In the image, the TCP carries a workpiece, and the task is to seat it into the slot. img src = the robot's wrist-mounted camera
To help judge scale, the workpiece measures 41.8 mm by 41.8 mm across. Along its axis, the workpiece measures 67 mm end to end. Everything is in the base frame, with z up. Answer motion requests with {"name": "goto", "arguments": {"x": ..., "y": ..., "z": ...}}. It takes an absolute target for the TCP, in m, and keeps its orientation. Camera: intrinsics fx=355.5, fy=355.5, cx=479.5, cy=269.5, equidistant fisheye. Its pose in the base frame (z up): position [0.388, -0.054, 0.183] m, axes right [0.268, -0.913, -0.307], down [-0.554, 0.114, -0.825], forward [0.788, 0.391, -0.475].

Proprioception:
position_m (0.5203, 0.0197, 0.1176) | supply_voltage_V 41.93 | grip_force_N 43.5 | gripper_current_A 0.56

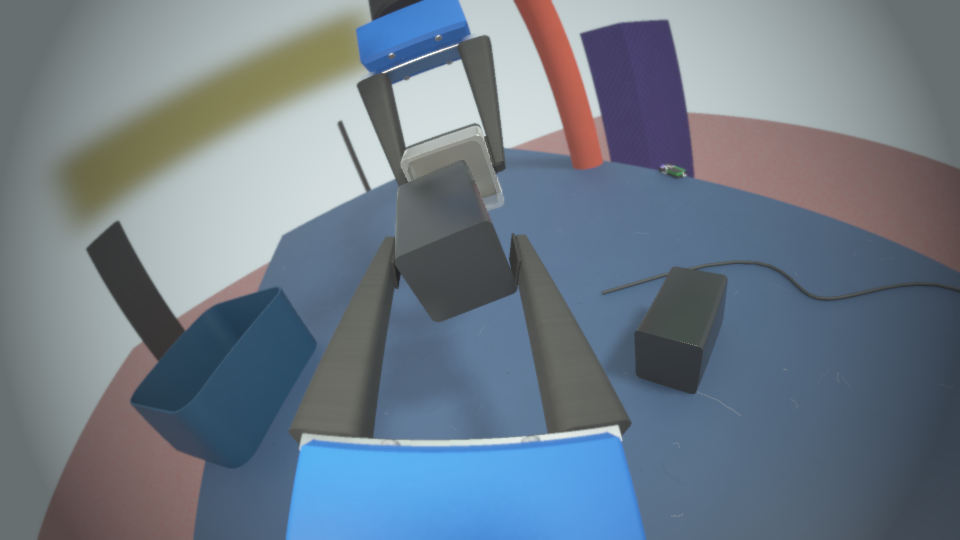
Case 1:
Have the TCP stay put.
{"name": "goto", "arguments": {"x": 0.5203, "y": 0.0197, "z": 0.1176}}
